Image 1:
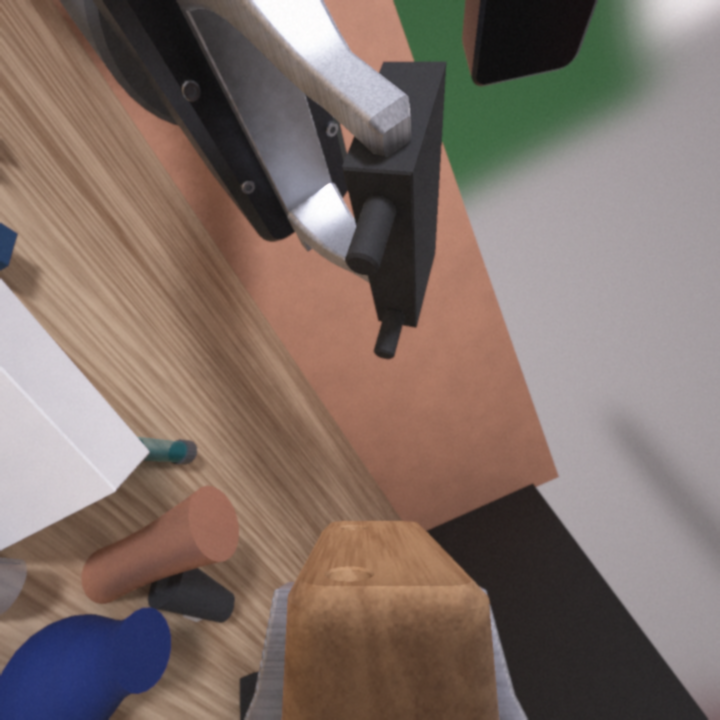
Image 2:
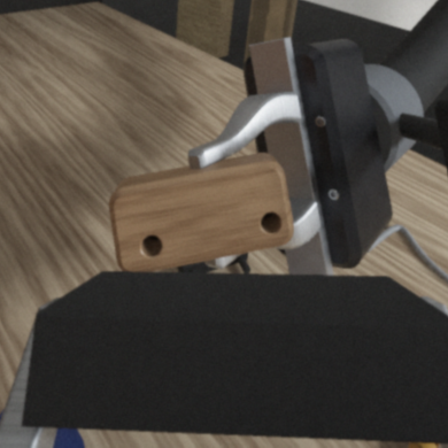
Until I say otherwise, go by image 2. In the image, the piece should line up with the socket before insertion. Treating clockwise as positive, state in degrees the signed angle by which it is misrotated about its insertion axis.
+10°
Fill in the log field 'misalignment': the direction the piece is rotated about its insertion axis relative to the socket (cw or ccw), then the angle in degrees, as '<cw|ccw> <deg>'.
cw 10
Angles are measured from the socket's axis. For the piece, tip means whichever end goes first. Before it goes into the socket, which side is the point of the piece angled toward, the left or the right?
It's angled toward the right.
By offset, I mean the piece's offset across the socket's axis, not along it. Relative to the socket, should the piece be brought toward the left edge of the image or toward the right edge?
It should be brought toward the left edge.
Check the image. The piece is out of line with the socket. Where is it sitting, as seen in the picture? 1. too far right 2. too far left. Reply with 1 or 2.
1
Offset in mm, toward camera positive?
5.3 mm
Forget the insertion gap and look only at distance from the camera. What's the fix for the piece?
Move it away from the camera.
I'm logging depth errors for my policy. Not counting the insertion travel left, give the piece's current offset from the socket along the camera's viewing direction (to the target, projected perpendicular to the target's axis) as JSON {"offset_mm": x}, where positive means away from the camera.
{"offset_mm": -5.3}
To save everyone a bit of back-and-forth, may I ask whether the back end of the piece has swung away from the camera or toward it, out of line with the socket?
Toward
